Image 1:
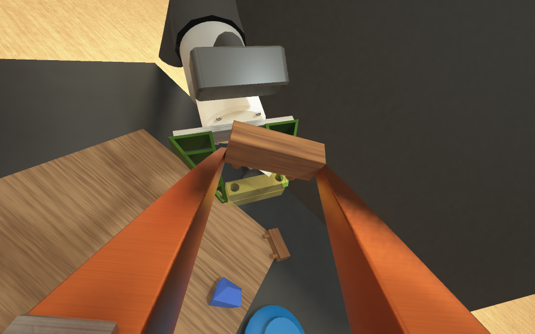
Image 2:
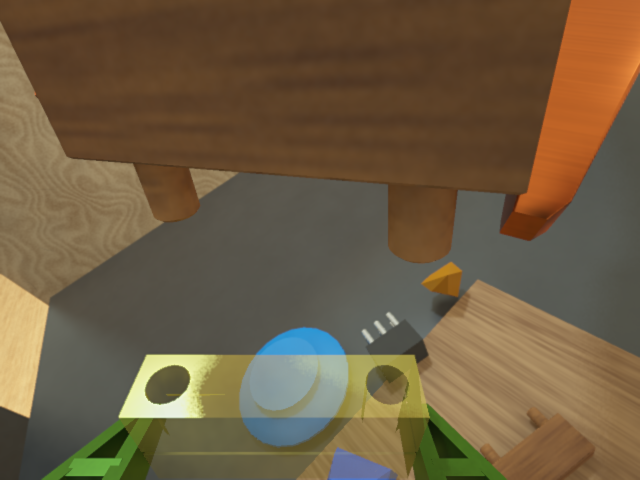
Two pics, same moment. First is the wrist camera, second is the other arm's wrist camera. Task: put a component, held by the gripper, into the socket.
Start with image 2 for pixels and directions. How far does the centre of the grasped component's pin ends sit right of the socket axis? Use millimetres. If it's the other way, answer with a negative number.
3
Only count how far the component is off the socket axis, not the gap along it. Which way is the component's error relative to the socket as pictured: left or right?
Right
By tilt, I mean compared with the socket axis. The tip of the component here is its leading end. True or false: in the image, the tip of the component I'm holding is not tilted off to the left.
True
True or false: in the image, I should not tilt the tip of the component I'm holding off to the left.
False
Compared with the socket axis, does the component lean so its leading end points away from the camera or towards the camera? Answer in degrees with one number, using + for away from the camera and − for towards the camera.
-5
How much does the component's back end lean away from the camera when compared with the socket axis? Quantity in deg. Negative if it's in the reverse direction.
5
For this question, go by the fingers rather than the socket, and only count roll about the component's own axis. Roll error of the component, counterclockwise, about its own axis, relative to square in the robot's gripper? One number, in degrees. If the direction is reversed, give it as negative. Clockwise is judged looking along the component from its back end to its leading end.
0
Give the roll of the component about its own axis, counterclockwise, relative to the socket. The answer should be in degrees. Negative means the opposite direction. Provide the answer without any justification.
-24
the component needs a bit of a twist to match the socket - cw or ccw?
ccw
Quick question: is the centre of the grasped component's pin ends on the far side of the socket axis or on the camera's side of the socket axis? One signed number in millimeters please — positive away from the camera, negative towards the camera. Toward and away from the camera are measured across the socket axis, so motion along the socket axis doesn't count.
6
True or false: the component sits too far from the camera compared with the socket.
True
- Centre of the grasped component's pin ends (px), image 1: (263, 170)
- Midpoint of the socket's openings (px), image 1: (257, 182)
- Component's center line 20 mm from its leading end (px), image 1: (273, 154)
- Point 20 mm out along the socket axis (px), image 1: (261, 168)
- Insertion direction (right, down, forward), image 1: [-0.18, 0.54, 0.82]
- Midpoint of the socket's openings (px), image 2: (277, 383)
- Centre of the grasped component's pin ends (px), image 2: (280, 228)
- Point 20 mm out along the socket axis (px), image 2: (266, 298)
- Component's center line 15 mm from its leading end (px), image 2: (260, 113)
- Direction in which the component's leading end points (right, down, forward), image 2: [0.10, 0.84, 0.53]
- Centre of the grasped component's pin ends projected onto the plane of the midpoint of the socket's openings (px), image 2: (290, 352)
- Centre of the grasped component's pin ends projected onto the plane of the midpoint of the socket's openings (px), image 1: (258, 189)
